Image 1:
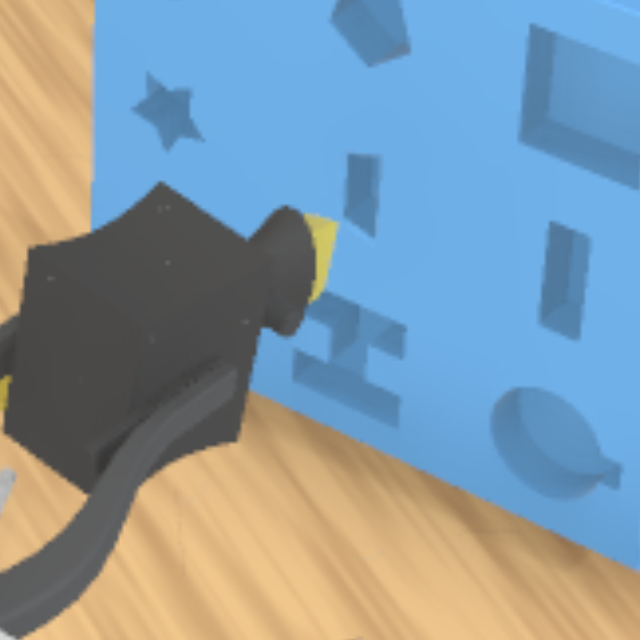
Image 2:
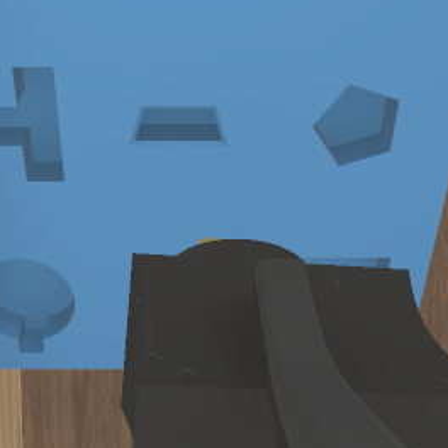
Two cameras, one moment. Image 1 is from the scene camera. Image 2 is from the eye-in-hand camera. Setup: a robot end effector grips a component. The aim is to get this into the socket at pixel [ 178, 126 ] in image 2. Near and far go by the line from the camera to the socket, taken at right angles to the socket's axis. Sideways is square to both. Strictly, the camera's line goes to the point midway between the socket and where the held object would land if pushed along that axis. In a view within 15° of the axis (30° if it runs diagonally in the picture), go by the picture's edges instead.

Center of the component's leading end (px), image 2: [231, 251]

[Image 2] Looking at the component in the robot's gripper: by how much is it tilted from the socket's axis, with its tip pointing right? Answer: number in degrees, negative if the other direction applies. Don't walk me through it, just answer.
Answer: -4

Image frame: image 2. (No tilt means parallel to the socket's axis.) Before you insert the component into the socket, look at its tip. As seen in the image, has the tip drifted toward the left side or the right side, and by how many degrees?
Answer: The left side, 4 degrees
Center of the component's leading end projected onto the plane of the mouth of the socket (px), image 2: [223, 178]
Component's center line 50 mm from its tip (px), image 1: [124, 352]

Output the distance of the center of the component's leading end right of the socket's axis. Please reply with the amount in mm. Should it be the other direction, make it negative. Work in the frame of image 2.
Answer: +8.8

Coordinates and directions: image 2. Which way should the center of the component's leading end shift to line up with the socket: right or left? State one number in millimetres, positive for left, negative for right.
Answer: +8.8

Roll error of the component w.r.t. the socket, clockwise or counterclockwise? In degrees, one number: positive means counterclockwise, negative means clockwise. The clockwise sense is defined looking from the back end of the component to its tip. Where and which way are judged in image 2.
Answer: -6

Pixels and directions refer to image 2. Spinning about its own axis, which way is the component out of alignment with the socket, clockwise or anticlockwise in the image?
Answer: It's out clockwise.

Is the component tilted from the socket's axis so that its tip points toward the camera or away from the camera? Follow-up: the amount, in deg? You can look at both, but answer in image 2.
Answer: Away, 6°

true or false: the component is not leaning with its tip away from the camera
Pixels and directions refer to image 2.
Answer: false
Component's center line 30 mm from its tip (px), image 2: [257, 336]
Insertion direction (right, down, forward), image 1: [0.65, -0.49, 0.58]
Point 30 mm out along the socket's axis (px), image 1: [263, 268]
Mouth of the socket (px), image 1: [359, 194]

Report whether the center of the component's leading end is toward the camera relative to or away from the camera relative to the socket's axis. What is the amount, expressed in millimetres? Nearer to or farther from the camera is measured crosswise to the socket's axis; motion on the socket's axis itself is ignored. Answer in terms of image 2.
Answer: Away, 12.6 mm

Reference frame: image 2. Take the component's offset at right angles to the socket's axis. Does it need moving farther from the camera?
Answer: No.
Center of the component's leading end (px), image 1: [321, 247]
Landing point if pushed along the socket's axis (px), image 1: [416, 172]
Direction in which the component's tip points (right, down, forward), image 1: [0.73, -0.39, 0.56]
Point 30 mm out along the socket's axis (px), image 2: [179, 195]

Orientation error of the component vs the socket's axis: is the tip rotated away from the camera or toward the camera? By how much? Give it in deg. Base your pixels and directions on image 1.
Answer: Toward, 1°

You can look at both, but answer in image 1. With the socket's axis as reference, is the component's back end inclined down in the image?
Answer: No

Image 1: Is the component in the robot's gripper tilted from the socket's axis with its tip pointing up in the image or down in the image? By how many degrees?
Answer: Down, 8°
